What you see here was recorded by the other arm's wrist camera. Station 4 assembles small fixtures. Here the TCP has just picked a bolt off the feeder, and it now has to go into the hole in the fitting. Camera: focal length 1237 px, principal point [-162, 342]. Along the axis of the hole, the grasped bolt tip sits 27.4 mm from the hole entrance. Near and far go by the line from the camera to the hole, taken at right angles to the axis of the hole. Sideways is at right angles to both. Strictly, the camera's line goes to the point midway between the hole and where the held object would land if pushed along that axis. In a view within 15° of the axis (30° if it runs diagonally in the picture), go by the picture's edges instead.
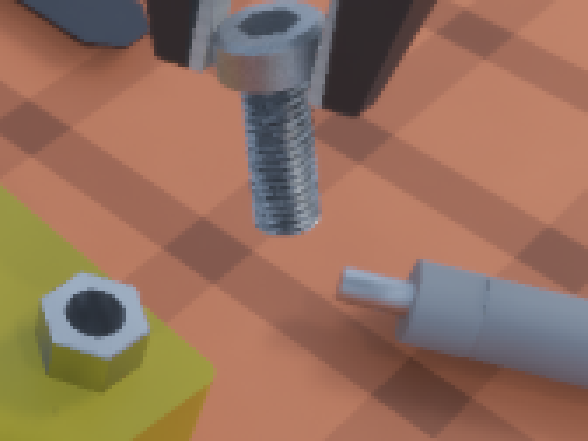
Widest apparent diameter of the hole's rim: 62 px
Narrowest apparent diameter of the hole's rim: 47 px
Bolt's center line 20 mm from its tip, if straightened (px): [324, 125]
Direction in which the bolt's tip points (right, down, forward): [0.29, 0.77, 0.57]
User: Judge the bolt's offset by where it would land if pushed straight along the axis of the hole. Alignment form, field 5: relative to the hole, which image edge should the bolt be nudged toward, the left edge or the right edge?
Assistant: Left edge
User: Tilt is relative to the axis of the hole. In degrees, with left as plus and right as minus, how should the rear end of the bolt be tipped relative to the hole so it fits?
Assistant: -20°
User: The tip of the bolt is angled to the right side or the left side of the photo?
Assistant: It is angled to the right side.
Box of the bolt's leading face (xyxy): [255, 203, 320, 237]
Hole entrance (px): [95, 312]
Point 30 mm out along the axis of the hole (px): [122, 194]
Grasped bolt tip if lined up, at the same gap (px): [119, 205]
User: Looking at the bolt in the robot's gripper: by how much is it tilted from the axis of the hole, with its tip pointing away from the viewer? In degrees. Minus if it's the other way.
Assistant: -10
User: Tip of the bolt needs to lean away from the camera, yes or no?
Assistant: Yes
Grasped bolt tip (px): [287, 220]
